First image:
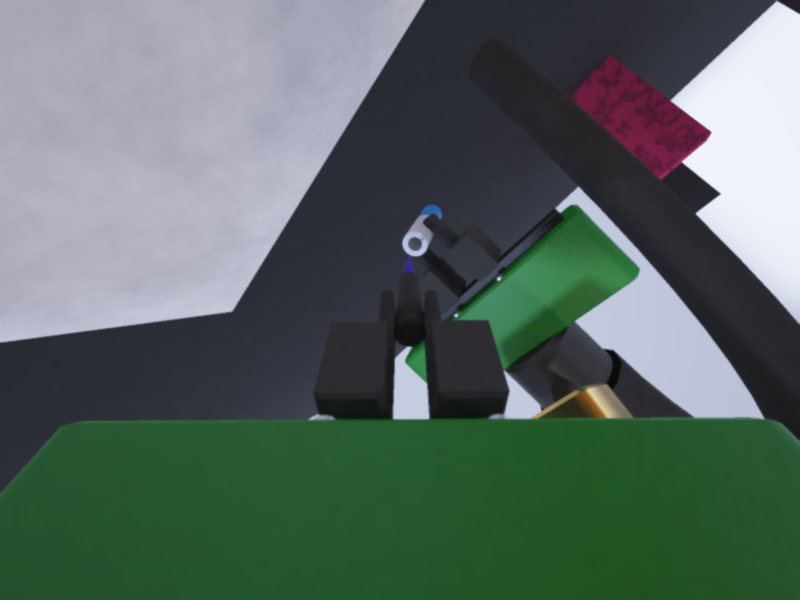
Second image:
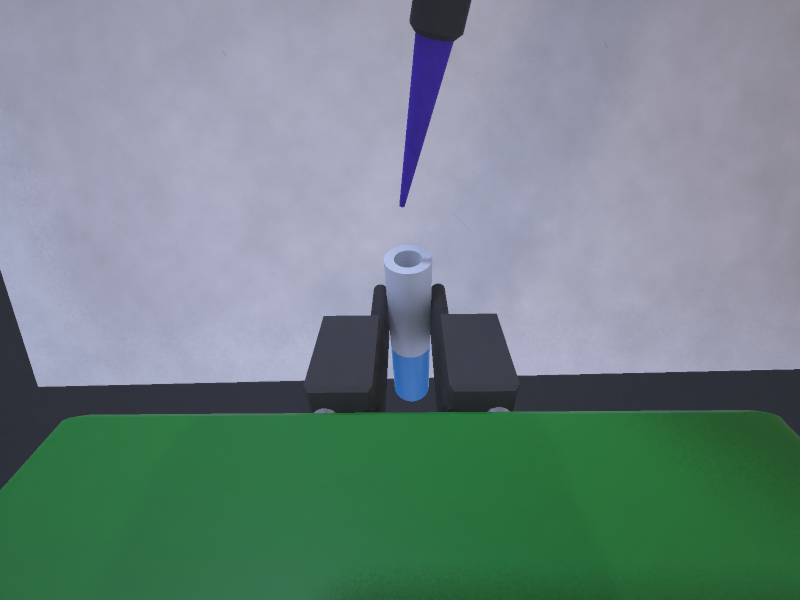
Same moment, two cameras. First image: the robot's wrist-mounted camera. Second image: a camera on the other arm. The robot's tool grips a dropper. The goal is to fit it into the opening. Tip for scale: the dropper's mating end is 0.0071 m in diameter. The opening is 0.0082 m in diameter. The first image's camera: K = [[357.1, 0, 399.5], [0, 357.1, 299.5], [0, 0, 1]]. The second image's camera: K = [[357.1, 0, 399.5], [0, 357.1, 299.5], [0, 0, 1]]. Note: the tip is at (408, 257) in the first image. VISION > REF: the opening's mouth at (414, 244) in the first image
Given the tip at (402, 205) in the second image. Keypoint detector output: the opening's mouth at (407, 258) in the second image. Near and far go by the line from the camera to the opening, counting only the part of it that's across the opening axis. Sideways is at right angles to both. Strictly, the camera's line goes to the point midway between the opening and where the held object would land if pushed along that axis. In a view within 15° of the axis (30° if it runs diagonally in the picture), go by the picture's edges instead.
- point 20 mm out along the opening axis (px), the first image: (407, 256)
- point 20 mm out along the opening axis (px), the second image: (406, 193)
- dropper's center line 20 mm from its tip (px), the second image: (417, 125)
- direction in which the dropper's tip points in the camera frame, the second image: [-0.16, 0.65, 0.75]
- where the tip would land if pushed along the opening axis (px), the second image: (404, 260)
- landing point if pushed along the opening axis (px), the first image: (415, 246)
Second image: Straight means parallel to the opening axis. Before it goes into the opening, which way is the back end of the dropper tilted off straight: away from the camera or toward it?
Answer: The back end is tilted 6° toward the camera.
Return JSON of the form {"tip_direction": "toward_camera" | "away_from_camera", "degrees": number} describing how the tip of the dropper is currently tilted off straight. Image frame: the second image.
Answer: {"tip_direction": "away_from_camera", "degrees": 6}
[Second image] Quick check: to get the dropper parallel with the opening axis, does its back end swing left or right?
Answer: left
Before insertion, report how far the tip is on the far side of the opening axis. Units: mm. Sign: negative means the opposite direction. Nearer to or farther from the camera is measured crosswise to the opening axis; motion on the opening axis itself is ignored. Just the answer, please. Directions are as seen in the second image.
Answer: -1
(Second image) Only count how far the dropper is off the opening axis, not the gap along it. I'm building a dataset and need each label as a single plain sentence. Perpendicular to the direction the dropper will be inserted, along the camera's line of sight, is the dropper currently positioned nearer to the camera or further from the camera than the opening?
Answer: It is positioned nearer to the camera.
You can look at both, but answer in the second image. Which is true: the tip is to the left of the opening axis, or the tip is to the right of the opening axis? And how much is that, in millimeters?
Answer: left, 1 mm
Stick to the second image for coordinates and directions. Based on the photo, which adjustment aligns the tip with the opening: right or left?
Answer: right
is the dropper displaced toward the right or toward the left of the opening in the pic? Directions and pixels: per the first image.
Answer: toward the right
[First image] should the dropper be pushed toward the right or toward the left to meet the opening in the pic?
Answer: toward the left
